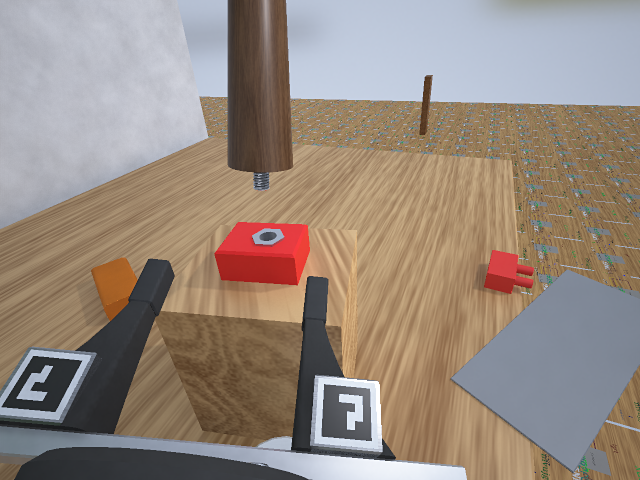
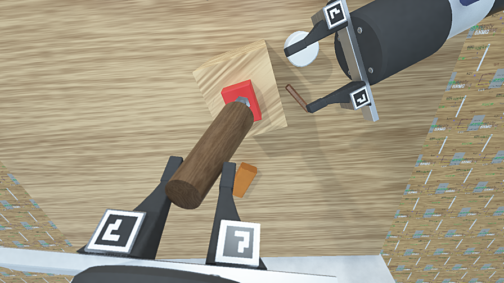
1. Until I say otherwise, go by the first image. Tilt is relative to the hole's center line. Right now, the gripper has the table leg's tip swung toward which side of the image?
Left
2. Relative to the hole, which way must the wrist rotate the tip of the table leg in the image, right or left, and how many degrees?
Right, 8 degrees
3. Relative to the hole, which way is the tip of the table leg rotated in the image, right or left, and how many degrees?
Left, 8 degrees
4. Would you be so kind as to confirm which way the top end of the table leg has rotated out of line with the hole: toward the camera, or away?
Away
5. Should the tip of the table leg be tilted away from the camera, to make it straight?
Yes
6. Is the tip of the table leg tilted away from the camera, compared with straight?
No
